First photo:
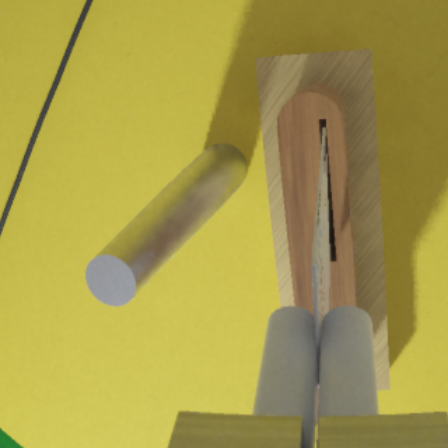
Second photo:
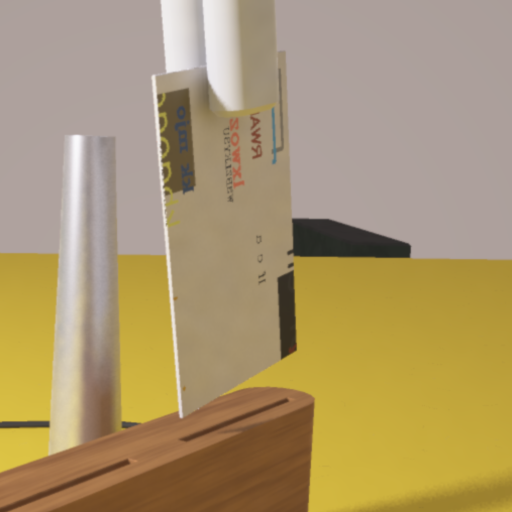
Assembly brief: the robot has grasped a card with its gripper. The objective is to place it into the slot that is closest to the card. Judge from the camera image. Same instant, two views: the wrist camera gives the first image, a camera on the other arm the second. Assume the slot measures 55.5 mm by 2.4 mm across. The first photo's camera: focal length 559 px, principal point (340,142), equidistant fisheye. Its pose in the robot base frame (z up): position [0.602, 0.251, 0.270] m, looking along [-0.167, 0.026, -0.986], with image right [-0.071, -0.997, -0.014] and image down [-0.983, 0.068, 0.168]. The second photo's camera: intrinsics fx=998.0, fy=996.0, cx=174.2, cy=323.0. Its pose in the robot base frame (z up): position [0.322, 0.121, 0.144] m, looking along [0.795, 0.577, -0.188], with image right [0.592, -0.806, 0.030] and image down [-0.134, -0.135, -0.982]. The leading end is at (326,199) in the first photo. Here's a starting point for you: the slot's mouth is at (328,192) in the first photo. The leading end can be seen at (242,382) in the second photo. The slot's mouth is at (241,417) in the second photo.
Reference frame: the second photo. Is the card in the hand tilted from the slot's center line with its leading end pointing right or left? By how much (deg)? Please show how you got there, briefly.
Leading end at (242,382)
50 mm back along its center line: (232,204)
If it were straight, that would be at (250,200)
The difference has a component of 17.9 px left
At about 3.82 px/mm, that's 17.9 / 3.82 = 4.7 mm
Its rear end leans asin(4.7 / 50) = 5° that way, so its leading end points right
Answer: Right, 5 deg
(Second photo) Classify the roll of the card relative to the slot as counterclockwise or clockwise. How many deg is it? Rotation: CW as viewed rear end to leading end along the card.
Clockwise, 3 deg
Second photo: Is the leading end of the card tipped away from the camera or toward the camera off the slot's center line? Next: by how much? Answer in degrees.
Away, 9 deg
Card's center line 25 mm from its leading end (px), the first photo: (325,233)
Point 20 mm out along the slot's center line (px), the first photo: (326,207)
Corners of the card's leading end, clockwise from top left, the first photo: (323,131), (325,131), (329,260), (327,260)
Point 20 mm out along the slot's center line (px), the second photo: (244,347)
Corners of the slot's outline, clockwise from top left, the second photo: (178,439), (287,397), (294,399), (186,441)
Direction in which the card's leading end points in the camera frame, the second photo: [0.08, 0.94, 0.33]
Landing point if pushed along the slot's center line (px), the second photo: (240,417)
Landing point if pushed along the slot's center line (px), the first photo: (327,191)
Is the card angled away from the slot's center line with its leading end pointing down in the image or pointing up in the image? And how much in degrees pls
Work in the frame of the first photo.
Up, 10 deg
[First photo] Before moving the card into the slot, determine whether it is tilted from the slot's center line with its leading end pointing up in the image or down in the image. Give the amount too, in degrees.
Up, 10 deg
